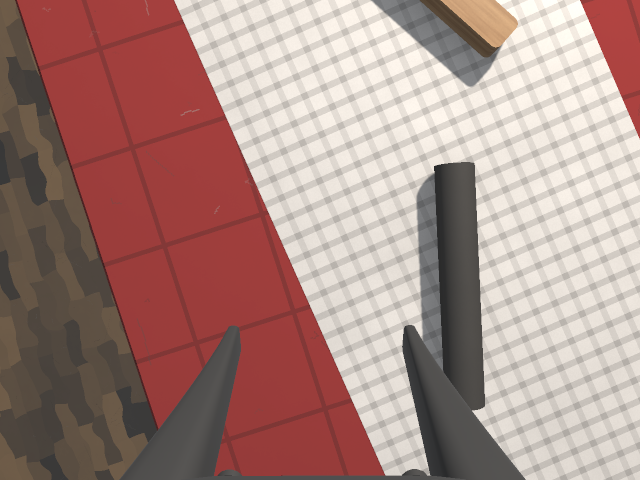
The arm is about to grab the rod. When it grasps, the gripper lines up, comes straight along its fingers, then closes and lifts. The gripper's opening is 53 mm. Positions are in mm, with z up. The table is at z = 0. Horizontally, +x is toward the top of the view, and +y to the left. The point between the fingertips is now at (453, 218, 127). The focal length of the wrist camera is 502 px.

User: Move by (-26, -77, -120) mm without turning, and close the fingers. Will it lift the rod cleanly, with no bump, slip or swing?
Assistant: Yes

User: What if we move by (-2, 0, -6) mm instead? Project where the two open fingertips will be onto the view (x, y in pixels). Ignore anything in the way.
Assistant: (243, 339) and (399, 338)

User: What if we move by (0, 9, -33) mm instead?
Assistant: (229, 320) and (365, 319)

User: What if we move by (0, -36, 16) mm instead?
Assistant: (353, 349) and (534, 349)

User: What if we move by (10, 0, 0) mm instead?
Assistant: (238, 306) and (401, 306)
